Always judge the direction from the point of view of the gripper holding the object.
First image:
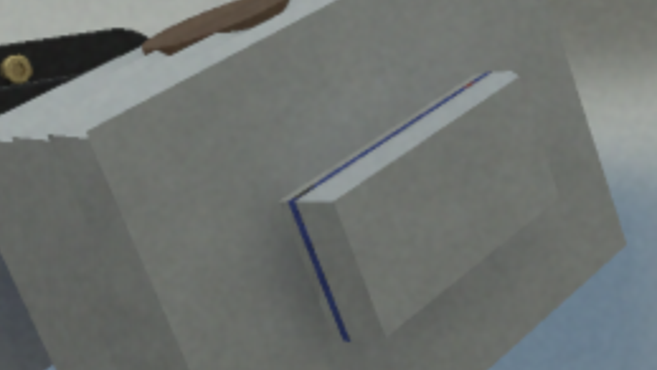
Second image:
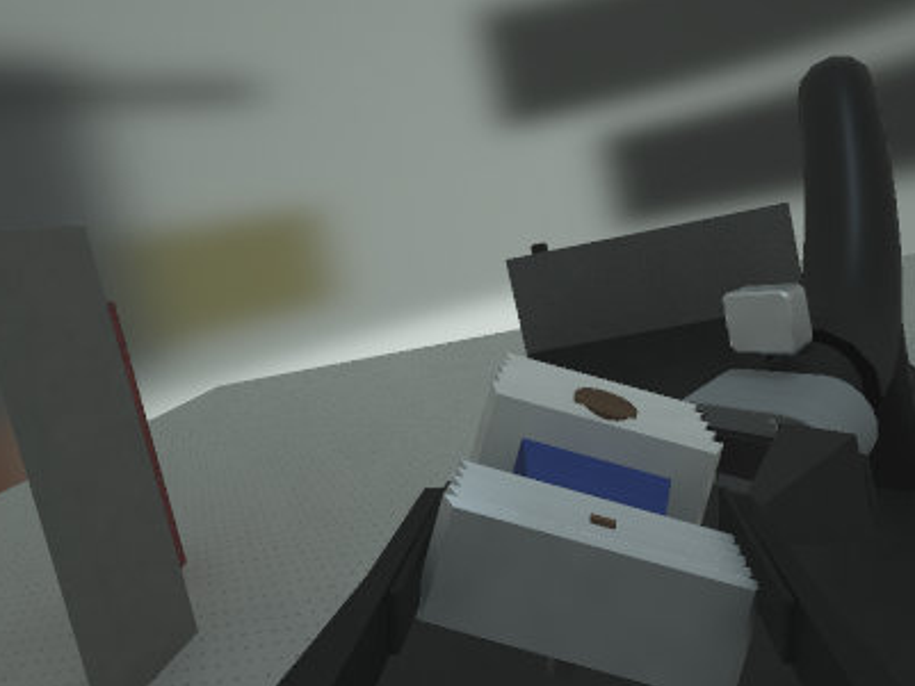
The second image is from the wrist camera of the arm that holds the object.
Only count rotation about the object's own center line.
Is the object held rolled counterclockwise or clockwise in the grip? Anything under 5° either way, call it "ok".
Clockwise
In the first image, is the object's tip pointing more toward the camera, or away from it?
Toward
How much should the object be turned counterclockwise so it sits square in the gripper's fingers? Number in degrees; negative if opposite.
+15
